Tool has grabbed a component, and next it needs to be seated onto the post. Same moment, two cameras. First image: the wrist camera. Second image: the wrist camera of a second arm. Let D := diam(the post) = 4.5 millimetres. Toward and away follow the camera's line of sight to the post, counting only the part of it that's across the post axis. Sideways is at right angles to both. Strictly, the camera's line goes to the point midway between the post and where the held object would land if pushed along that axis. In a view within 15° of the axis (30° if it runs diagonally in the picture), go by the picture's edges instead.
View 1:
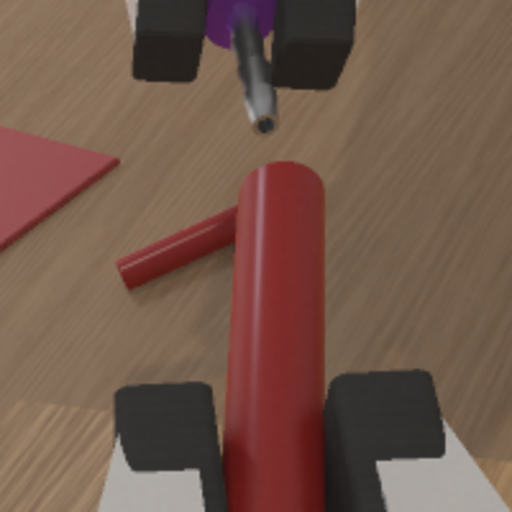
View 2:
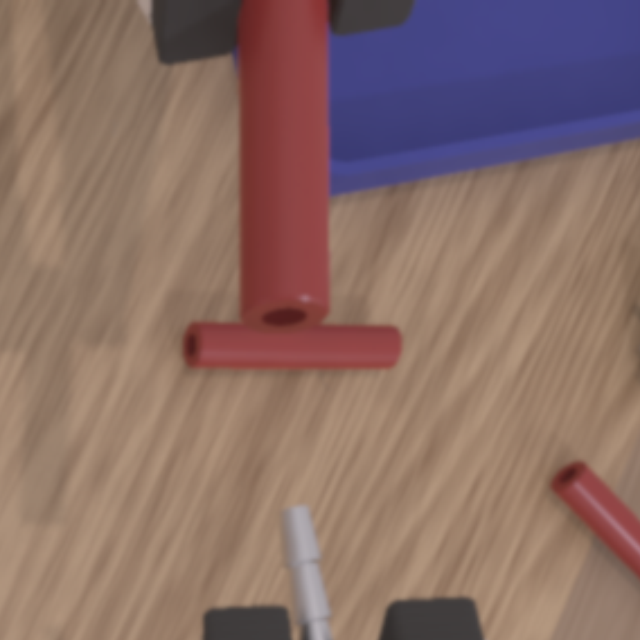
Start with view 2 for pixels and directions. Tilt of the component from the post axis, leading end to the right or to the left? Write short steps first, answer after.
Leading end at (284, 317)
30 mm back along its center line: (282, 53)
If it were straight, that would be at (239, 54)
The difference has a component of 43.8 px to the right
At about 9.47 px/mm, that's 43.8 / 9.47 = 4.6 mm
Its rear end leans asin(4.6 / 30) = 9° that way, so its leading end points to the left
Answer: Left
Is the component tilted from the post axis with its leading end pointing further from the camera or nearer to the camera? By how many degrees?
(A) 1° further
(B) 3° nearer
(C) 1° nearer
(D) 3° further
B
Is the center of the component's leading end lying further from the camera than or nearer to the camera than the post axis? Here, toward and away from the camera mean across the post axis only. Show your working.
View 2: leading end at (284, 317), post at (293, 510)
View 1: leading end at (281, 193), post at (266, 125)
Let g be the gap along the axis, d the offset away from view 2's camera, and s the offset to the right in view 2
s ≈ 2.6 mm
In view 2 it looks 20.6 mm out along the axis: 0.98 g - 0.18 d = 20.6
In view 1 it looks 7.9 mm out along the axis: 0.6 g + 0.7 d - 0.38 s = 7.9
Solving: g = 20.2 mm, d = -4.6 mm
Answer: Nearer
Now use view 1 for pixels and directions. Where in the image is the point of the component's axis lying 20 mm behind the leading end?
(277, 314)
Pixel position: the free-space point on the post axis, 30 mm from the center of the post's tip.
(302, 282)
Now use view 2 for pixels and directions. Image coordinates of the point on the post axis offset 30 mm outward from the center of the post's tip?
(249, 253)
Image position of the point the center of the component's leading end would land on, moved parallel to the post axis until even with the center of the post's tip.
(315, 497)
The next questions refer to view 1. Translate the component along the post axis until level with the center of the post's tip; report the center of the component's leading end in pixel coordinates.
(258, 92)
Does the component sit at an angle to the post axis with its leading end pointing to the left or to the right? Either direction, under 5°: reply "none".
Right
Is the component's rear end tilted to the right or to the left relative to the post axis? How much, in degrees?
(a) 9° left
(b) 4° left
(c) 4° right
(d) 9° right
a
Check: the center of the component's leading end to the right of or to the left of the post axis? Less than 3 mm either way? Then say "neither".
neither
